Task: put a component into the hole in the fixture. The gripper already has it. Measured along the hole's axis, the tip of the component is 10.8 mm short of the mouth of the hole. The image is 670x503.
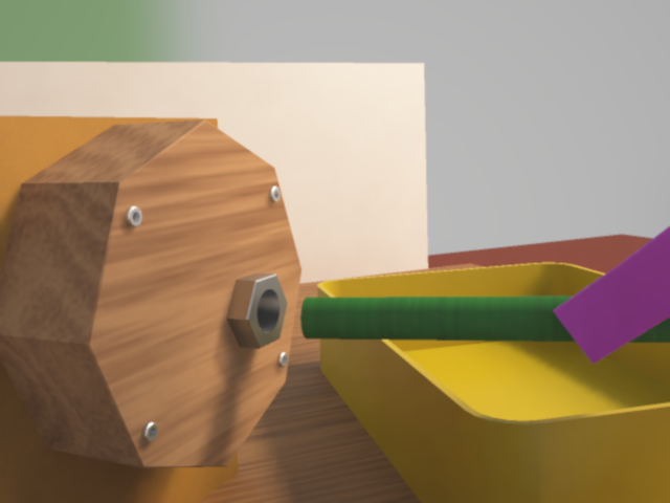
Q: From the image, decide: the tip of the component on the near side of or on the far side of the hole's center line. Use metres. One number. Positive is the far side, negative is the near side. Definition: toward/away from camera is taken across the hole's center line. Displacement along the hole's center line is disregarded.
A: +0.005
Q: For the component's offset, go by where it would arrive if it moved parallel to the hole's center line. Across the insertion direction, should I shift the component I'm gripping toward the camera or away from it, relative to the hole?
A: I should shift it toward the camera.
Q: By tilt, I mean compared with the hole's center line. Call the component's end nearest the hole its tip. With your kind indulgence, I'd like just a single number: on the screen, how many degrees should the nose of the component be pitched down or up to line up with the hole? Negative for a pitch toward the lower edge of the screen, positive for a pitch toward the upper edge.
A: +4°
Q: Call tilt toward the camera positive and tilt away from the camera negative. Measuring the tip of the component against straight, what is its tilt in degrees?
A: +11°
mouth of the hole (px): [268, 310]
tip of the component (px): [306, 318]
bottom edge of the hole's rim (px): [266, 332]
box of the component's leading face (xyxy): [300, 297, 312, 338]
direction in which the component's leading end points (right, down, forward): [-0.97, 0.02, 0.26]
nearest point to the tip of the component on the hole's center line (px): [299, 313]
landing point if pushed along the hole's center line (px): [276, 315]
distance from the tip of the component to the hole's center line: 0.005 m
